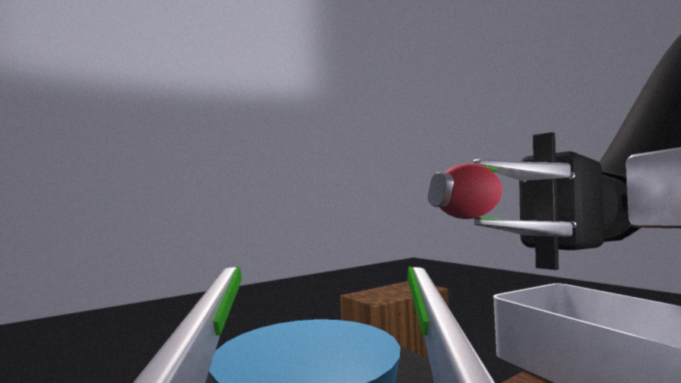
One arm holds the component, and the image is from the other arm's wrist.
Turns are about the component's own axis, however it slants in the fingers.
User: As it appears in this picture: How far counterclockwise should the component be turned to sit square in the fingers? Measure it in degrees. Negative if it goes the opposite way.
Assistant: 15
